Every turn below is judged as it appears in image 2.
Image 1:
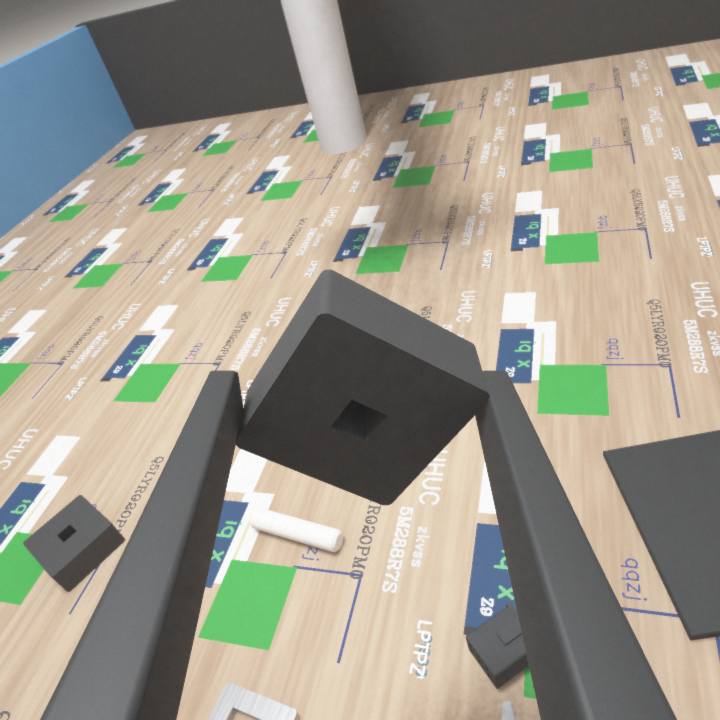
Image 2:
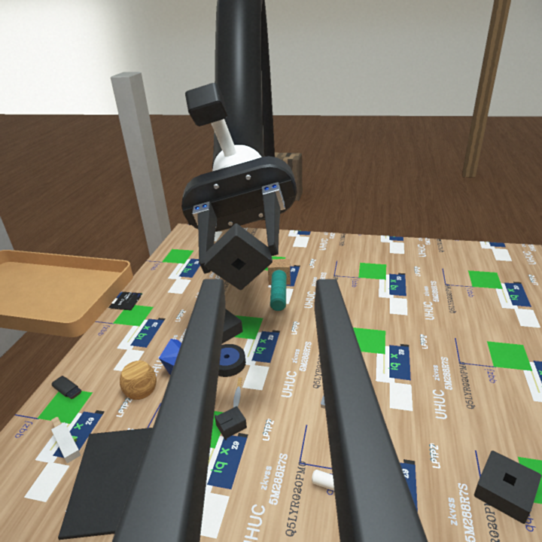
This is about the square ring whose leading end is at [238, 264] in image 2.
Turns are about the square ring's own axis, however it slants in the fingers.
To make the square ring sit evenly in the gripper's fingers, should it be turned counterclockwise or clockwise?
Clockwise
